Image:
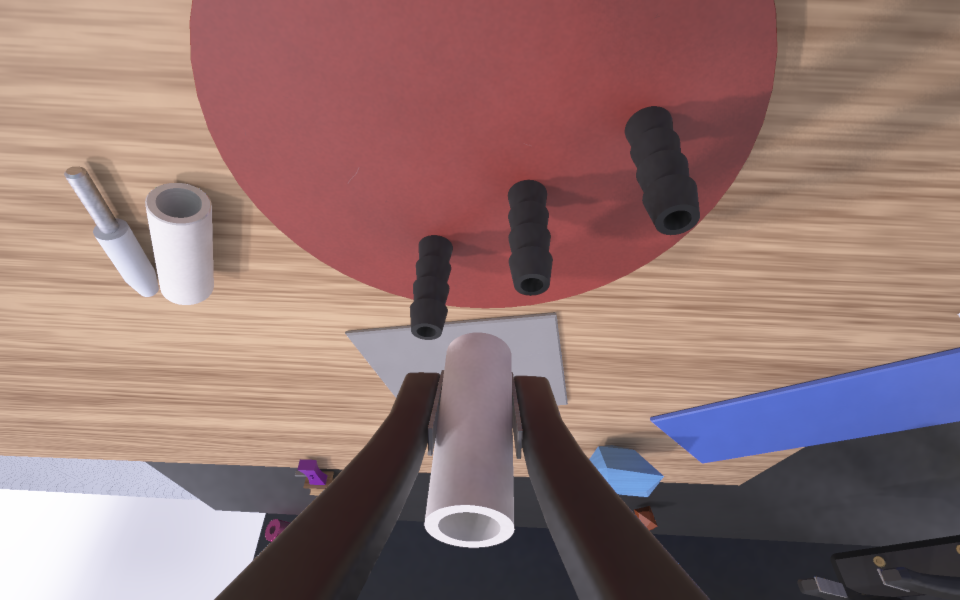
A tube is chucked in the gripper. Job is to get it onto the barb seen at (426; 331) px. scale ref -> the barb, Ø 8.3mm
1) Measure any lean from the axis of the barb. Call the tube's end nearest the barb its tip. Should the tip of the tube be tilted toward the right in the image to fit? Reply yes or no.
no
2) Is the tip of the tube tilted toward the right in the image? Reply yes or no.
yes
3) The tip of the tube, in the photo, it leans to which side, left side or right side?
right
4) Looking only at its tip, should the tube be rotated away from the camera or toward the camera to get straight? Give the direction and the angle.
Toward the camera, 14°
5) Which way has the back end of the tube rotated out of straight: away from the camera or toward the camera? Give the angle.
Toward the camera, 14°
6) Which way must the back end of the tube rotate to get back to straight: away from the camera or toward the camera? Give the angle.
Away from the camera, 14°
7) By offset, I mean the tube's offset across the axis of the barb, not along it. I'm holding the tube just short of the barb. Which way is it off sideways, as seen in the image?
Right.
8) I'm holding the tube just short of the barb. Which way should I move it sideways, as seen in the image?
Left.
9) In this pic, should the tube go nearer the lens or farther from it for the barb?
Farther
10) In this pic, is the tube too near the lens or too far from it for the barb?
Too near
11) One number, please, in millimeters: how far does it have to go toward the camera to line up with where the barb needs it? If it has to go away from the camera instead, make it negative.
-5.6 mm
